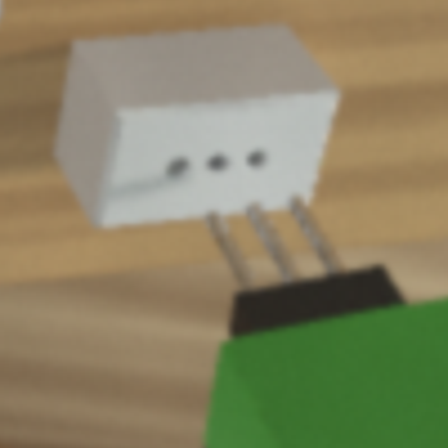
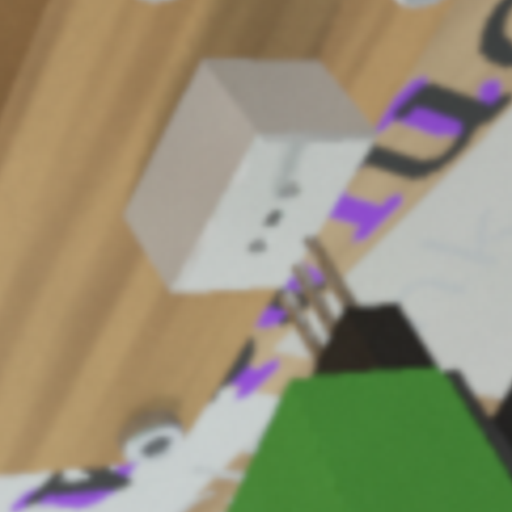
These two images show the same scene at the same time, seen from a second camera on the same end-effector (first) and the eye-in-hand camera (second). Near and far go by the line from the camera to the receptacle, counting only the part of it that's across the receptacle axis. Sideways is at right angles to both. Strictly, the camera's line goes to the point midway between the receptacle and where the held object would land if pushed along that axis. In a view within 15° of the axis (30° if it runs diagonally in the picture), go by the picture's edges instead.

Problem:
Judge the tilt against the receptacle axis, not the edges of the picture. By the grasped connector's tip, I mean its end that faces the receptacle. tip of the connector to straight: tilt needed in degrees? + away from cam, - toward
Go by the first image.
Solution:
+5.2°
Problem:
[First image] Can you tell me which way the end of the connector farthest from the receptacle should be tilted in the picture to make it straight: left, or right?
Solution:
Right
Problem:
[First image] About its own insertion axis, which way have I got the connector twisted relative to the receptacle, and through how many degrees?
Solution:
Counterclockwise, through 7.6 degrees.
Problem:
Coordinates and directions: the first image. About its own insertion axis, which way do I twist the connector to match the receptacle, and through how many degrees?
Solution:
Clockwise, through 7.6 degrees.
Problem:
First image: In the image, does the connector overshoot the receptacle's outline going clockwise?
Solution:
No.
